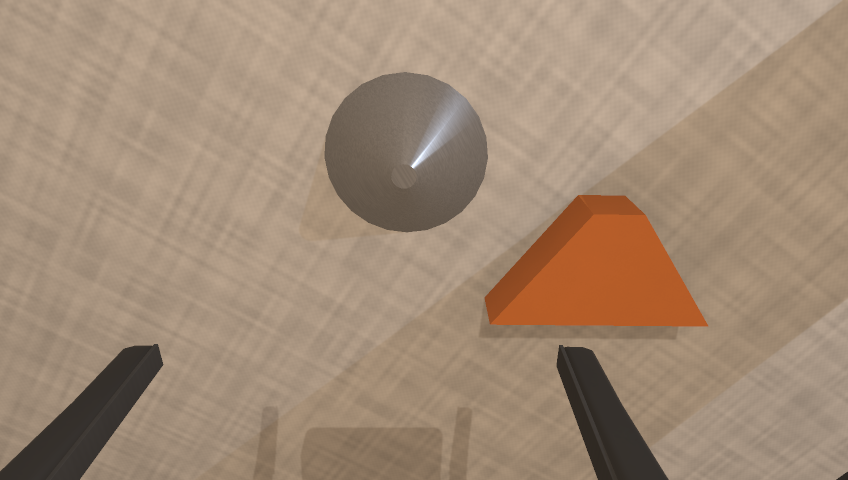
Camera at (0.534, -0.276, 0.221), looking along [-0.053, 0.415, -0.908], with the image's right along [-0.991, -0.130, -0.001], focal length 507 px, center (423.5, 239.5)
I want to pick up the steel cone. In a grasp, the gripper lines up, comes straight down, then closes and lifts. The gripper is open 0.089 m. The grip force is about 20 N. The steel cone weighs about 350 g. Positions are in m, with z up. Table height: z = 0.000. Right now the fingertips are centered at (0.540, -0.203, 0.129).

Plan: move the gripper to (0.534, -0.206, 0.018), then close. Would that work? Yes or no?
No

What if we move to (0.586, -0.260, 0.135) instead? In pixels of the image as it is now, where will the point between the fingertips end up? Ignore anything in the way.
(93, 68)

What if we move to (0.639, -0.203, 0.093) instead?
(18, 236)

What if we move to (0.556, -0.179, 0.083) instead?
(321, 321)
